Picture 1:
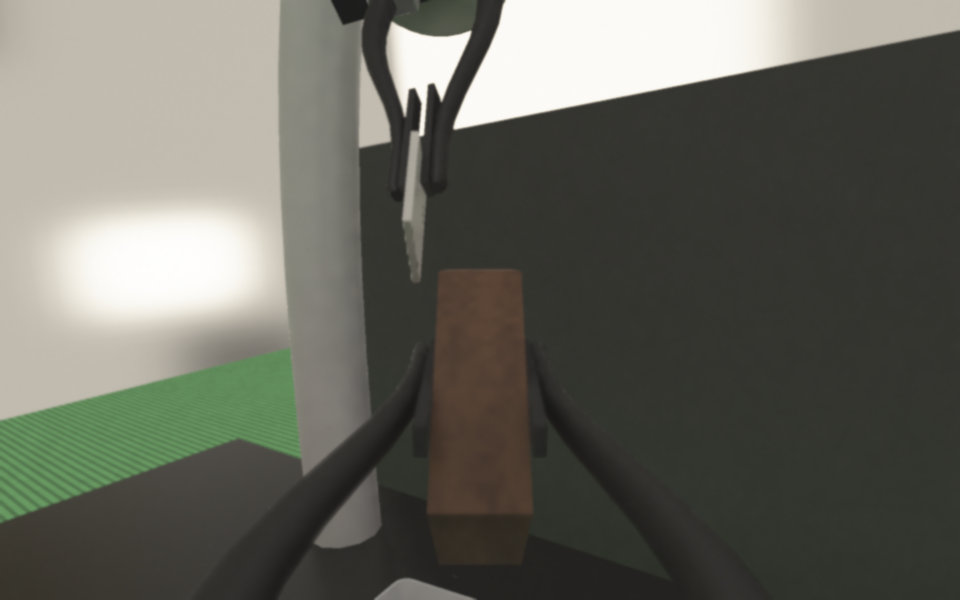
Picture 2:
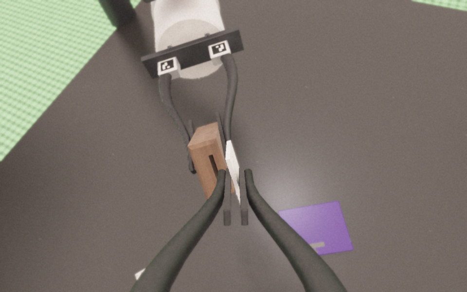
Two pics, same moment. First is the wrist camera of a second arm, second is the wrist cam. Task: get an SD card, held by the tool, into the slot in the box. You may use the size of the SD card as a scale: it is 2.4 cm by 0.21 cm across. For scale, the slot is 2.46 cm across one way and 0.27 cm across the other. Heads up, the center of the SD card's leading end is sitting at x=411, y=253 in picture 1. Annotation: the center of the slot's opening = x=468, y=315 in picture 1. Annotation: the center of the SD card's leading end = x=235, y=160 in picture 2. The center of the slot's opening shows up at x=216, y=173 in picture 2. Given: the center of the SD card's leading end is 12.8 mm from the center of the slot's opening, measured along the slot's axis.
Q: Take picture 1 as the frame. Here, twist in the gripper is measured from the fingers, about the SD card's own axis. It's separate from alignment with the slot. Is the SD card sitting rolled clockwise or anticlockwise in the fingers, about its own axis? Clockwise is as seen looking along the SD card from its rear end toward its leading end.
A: anticlockwise

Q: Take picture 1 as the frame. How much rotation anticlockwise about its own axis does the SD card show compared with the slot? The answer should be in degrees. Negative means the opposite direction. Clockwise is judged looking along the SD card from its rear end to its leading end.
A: 0

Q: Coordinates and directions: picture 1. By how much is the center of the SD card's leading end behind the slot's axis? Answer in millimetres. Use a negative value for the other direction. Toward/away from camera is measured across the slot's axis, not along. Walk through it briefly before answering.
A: Picture 1: leading end at x=411, y=253, slot at x=468, y=315
Picture 2: leading end at x=235, y=160, slot at x=216, y=173
Let g be the gap along the axis, d the offset away from picture 1's camera, and s the offset to the right in picture 1
s ≈ -14.8 mm
In picture 1 it looks 15.3 mm out along the axis: 0.83 g - 0.56 d - 0.03 s = 15.3
In picture 2 it looks -8.4 mm out along the axis: 0.36 g + 0.81 d + 0.47 s = -8.4
Solving: g = 12.8 mm, d = -7.5 mm
Final answer: -7.5
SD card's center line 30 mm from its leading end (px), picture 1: x=418, y=170
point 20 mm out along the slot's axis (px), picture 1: x=469, y=253
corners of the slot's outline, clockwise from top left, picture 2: x=208, y=155, x=212, y=154, x=224, y=190, x=220, y=191
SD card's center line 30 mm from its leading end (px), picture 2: x=235, y=181
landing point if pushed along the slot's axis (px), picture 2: x=234, y=153
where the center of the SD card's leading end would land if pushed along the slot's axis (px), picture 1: x=408, y=295
